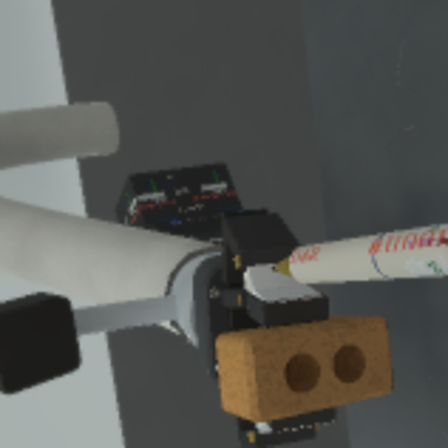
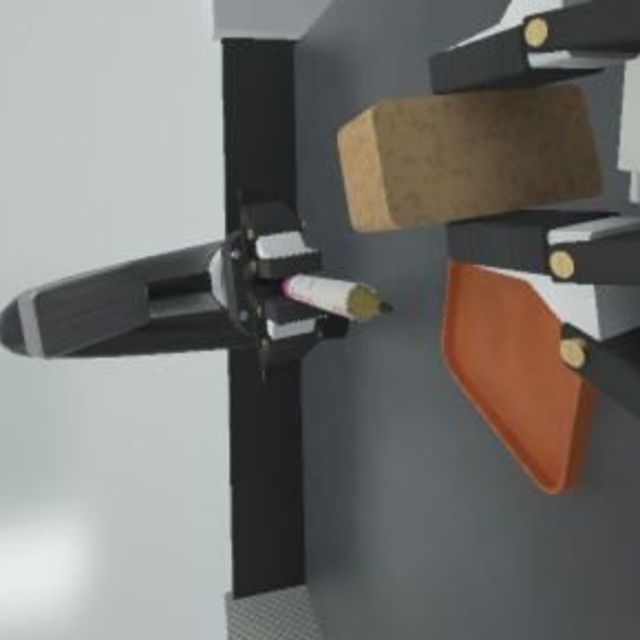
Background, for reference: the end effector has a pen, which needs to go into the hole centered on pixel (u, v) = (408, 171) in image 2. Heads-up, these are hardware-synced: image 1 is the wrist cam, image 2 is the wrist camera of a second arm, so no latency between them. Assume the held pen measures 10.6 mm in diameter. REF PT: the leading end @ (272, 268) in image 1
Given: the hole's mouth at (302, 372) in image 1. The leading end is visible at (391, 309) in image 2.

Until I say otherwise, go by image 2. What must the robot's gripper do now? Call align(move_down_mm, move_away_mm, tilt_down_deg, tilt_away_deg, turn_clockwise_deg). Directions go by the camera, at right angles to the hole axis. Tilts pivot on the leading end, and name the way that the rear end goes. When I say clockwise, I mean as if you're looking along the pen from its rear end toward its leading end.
align(-35.3, 5.6, 0, 0, 0)
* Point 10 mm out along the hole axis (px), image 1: (317, 375)
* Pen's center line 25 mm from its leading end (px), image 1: (311, 264)
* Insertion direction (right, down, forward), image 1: [-0.47, 0.07, 0.88]
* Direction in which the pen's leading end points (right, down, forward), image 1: [-0.47, 0.07, 0.88]
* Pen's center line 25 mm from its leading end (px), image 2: (358, 301)
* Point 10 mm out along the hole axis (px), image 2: (392, 176)
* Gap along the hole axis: 5.0 mm
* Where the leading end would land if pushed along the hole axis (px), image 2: (399, 311)
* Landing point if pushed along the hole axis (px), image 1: (265, 269)

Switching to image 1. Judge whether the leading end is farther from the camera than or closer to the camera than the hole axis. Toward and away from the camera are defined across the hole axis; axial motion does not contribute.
Closer

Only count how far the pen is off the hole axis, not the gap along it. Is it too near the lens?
Yes
